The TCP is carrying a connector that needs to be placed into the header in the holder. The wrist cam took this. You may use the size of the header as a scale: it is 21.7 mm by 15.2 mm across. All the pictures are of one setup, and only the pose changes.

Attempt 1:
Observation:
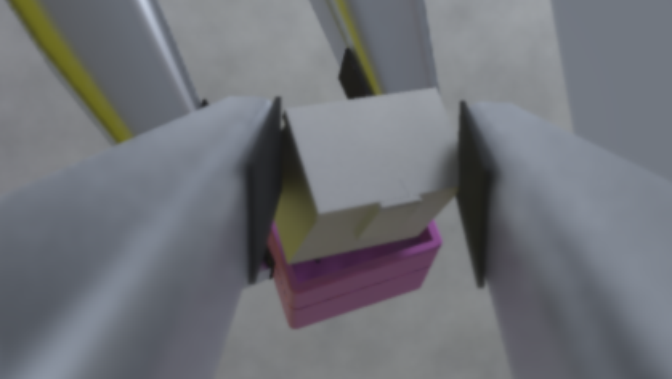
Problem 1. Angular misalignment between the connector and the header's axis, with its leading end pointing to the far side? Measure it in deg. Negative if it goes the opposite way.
-5.6
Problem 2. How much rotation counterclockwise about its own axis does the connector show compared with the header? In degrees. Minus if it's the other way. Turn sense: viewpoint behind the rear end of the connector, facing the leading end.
-1.3
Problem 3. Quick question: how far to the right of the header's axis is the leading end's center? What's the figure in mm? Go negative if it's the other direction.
-1.9
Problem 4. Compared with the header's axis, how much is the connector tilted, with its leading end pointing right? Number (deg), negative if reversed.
-12.1
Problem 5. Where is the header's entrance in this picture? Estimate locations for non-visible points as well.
(350, 216)
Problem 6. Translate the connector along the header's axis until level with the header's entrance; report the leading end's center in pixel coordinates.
(338, 214)
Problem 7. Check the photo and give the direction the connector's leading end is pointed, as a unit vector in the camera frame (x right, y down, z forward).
[-0.33, 0.45, 0.83]

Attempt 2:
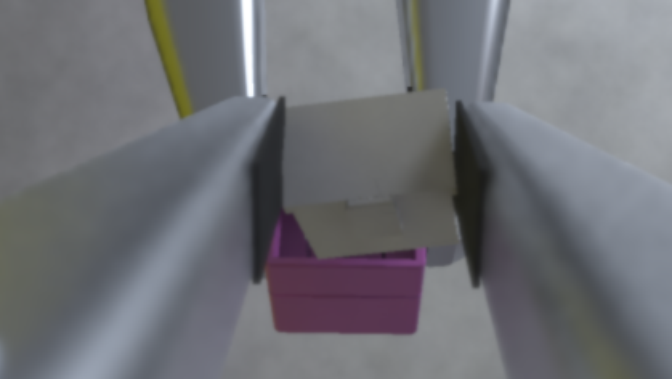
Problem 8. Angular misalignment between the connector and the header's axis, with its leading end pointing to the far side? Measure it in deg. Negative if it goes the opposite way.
8.8
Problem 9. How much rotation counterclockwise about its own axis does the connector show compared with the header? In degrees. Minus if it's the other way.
3.4
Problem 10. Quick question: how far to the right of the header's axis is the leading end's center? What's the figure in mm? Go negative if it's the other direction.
6.0
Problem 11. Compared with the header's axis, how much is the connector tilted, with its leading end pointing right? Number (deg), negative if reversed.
9.1
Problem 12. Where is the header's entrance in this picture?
(346, 215)
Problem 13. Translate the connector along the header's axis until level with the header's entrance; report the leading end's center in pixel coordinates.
(385, 225)
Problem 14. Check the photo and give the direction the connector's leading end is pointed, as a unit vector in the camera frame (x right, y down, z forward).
[0.12, 0.46, 0.88]
